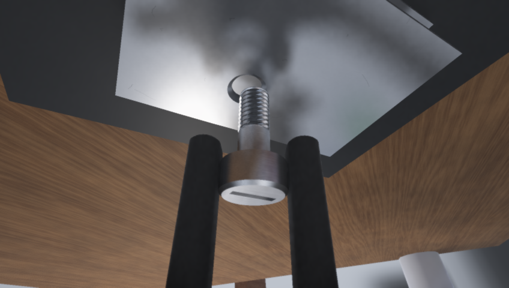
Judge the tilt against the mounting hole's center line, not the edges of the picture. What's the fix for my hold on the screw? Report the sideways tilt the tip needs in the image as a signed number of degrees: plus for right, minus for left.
-4°
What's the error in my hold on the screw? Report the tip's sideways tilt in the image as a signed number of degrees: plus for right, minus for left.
4°
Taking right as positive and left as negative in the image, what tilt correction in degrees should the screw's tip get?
-4°
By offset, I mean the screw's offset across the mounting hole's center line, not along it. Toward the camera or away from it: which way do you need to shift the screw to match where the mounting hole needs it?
Toward
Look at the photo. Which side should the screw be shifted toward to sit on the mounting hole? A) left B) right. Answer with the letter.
A
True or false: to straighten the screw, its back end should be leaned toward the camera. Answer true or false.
true
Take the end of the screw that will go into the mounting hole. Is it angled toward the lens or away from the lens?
Toward the lens
